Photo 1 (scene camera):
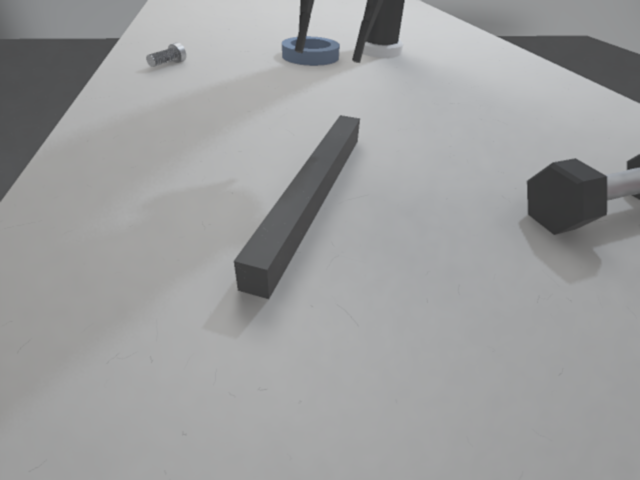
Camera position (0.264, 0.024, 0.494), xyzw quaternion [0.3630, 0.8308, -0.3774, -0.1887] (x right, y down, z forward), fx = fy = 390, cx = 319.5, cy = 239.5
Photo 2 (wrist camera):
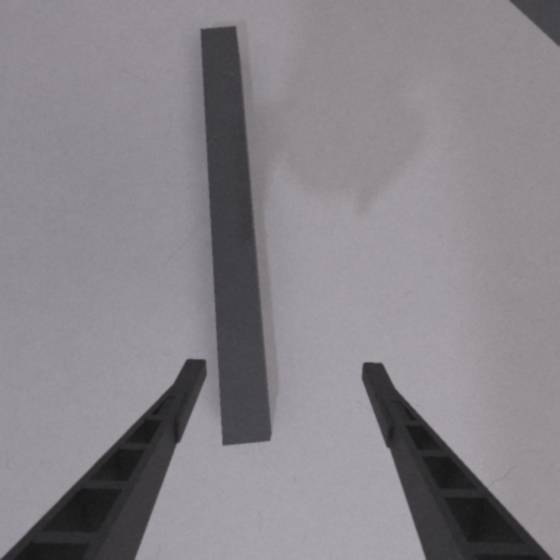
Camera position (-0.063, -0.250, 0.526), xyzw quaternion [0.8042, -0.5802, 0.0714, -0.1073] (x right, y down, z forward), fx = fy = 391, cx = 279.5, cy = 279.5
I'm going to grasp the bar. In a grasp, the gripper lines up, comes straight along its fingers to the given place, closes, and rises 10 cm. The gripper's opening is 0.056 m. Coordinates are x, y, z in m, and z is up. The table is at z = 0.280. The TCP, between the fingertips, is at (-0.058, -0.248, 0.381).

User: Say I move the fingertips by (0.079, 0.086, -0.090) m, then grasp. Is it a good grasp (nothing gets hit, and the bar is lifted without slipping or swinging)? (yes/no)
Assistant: no

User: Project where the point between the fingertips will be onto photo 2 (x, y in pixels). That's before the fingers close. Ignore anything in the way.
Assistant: (197, 213)

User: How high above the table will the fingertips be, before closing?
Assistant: 0.011 m

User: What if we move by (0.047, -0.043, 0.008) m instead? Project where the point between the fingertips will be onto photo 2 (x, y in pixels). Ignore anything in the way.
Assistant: (438, 280)

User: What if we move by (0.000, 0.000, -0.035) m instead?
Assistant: (284, 371)

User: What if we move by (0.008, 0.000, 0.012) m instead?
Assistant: (291, 346)

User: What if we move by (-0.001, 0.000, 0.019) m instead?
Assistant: (283, 368)

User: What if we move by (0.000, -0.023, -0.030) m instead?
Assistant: (334, 388)

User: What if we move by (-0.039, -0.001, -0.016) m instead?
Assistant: (255, 471)

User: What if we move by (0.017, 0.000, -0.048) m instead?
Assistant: (294, 339)

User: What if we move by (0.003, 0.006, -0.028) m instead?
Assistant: (272, 360)
